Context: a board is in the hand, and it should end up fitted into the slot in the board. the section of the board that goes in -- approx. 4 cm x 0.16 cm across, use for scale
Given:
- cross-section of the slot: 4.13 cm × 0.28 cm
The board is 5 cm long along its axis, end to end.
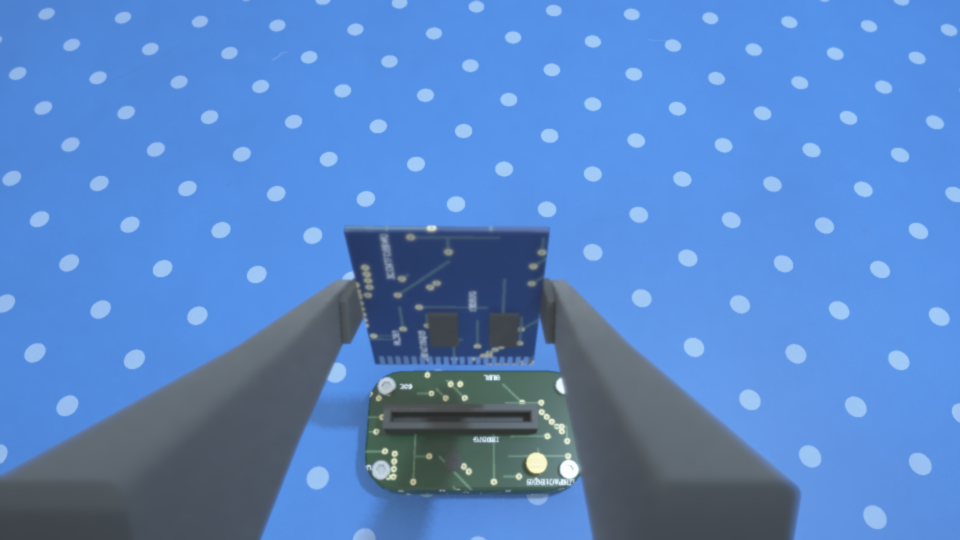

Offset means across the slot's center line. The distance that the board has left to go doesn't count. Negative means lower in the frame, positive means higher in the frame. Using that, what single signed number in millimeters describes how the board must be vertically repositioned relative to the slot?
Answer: -5.7 mm
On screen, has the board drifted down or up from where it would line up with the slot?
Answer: Up
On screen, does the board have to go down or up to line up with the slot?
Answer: Down
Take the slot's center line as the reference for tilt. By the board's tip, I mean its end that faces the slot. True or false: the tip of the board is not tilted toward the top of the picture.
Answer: True
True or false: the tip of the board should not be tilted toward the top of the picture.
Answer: False
